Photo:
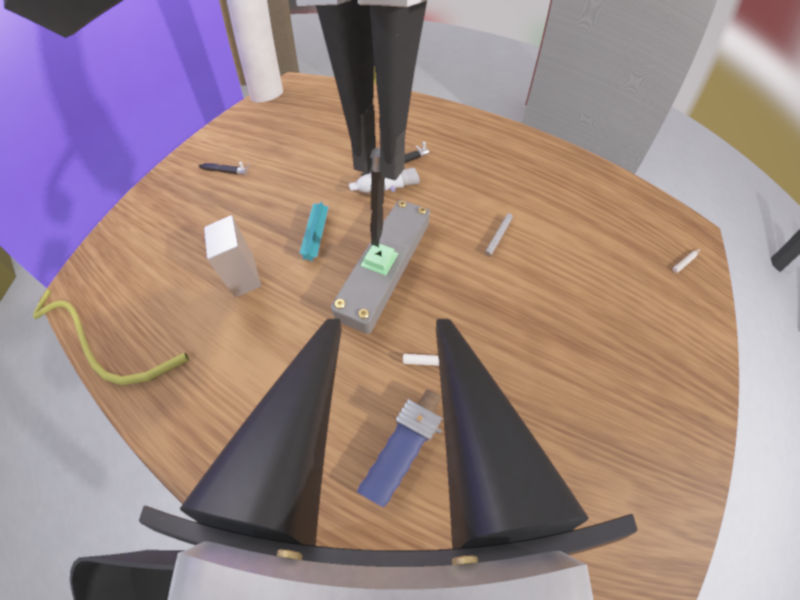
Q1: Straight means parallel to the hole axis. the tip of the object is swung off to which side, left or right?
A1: left
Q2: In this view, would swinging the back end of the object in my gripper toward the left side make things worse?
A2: No
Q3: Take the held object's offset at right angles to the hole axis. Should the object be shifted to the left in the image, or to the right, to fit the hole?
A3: It should be shifted to the right.
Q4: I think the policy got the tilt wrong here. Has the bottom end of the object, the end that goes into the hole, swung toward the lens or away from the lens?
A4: away
